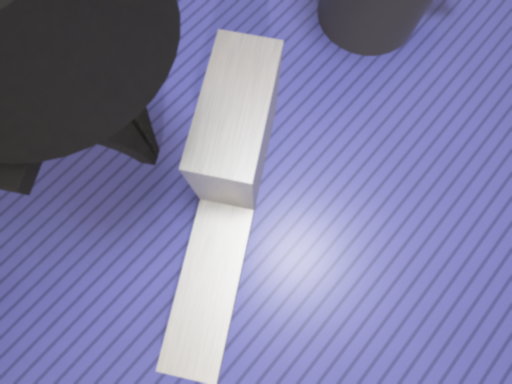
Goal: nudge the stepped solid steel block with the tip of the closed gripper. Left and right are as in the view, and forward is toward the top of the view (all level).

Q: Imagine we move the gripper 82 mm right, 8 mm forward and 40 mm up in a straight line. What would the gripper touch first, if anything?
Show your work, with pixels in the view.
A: Path of the gripper's tip: [150, 156] to [291, 111]
Height above the table: 14 mm to 54 mm
After 32 mm, a finger hits the stepped solid steel block at [190, 130].
Answer: The stepped solid steel block
